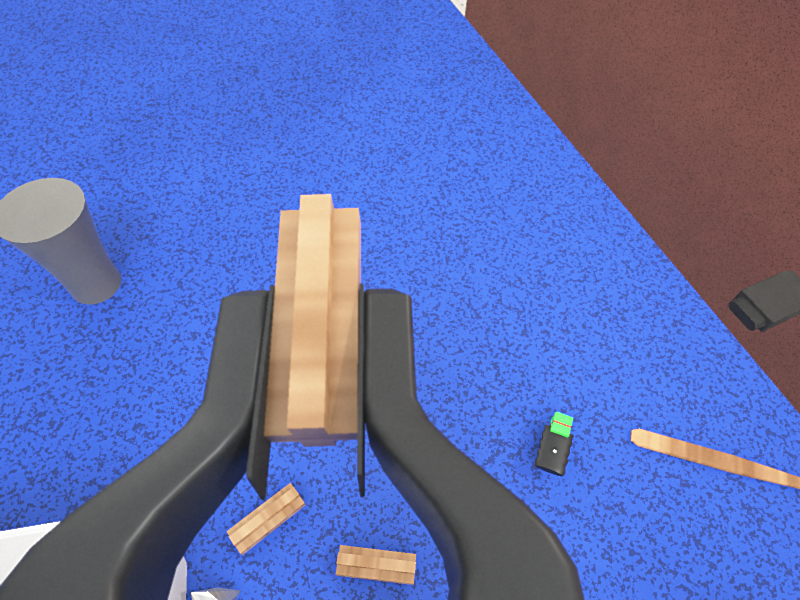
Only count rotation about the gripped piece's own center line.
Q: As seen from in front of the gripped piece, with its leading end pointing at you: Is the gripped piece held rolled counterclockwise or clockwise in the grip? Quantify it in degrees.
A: 3 degrees clockwise
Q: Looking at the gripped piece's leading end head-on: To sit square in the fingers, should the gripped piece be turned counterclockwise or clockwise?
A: Counterclockwise
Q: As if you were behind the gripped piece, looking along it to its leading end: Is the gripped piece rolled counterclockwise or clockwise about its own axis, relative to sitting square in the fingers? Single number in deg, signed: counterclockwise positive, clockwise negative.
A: 3
